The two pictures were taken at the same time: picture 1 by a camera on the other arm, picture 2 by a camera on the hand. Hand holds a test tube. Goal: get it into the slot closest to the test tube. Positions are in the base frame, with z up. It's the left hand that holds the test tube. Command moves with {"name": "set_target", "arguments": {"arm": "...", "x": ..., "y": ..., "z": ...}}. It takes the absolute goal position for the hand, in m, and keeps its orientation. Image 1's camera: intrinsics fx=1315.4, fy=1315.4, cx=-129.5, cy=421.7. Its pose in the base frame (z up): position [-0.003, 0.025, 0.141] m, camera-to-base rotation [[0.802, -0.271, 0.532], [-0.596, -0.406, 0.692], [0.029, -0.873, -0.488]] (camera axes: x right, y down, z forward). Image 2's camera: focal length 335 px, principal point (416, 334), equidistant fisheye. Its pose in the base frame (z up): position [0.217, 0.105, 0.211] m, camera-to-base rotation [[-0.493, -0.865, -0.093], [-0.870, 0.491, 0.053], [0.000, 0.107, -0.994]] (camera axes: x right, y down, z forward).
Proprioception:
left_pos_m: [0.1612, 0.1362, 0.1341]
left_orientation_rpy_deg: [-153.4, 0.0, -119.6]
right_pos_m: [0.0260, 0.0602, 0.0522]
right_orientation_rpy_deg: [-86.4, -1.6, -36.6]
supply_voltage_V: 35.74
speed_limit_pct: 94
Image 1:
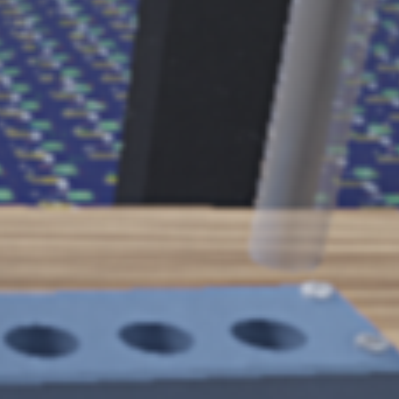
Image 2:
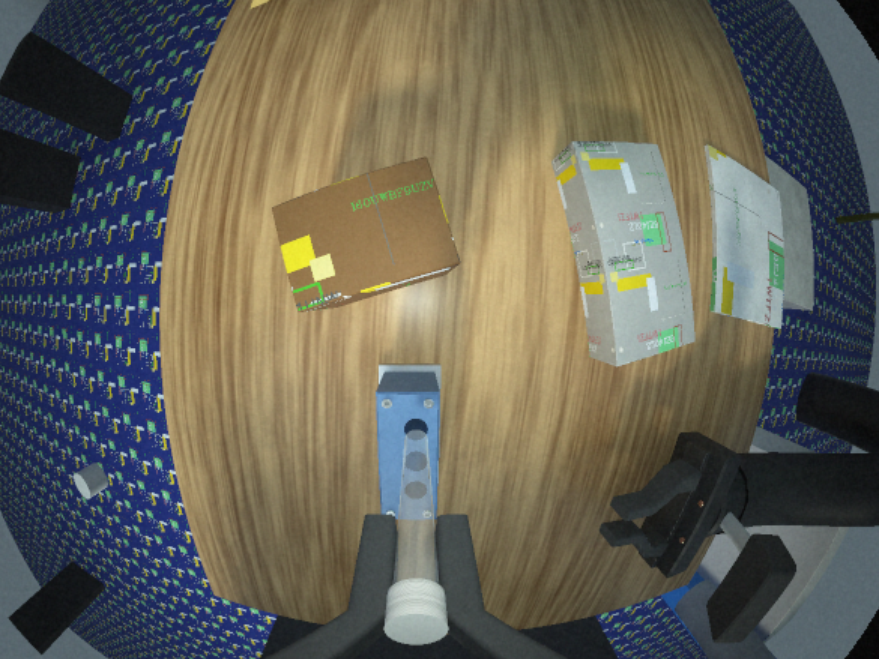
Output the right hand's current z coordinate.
0.0522
